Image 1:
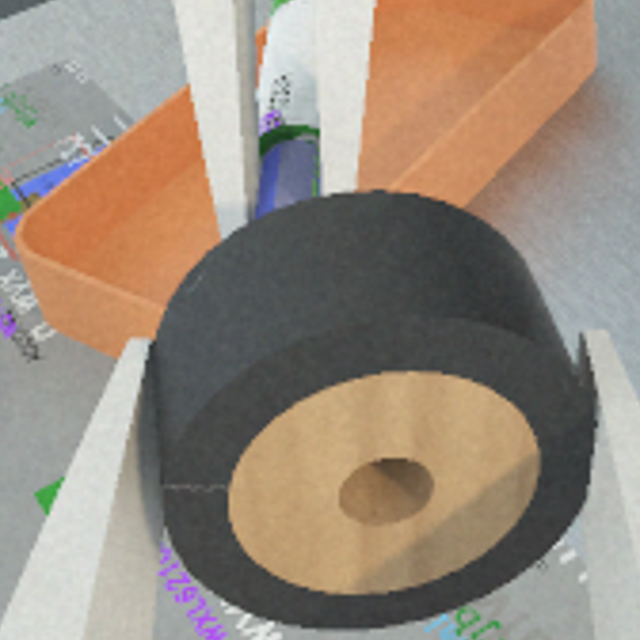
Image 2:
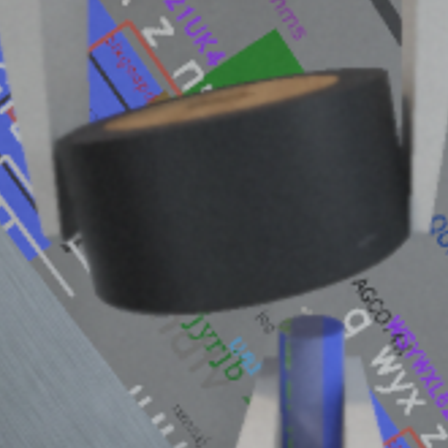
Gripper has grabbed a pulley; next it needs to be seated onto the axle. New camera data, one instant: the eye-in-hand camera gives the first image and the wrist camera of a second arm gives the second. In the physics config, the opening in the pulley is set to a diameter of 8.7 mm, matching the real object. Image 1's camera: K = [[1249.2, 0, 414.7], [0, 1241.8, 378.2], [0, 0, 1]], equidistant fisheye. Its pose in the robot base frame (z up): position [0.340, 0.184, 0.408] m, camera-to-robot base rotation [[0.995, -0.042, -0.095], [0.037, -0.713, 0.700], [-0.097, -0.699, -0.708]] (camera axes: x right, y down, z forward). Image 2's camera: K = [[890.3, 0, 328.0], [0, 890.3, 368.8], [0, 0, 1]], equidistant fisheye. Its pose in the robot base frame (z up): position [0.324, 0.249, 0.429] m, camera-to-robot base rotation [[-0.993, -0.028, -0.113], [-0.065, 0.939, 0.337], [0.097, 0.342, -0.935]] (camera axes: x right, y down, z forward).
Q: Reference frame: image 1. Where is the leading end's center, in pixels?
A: [350, 353]

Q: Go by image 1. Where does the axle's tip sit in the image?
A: [283, 294]

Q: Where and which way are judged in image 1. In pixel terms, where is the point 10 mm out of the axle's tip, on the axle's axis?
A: [278, 355]

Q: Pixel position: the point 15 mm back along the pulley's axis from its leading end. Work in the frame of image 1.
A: [376, 456]

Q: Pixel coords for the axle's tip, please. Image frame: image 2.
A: [311, 326]

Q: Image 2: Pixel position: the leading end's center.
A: [253, 255]

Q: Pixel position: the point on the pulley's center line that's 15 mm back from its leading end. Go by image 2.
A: [228, 138]

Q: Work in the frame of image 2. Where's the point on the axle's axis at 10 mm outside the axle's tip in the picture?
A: [310, 250]

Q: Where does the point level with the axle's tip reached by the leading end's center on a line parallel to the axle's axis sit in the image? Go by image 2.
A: [255, 324]

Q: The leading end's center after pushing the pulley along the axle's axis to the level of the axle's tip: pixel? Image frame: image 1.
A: [351, 298]

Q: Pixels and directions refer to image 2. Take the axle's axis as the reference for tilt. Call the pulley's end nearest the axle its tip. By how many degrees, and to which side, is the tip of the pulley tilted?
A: 10° to the right

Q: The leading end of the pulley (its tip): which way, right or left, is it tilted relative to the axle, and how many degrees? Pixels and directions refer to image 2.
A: Right, 10°

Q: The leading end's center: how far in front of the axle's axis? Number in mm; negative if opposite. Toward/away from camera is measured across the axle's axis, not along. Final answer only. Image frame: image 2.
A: -1
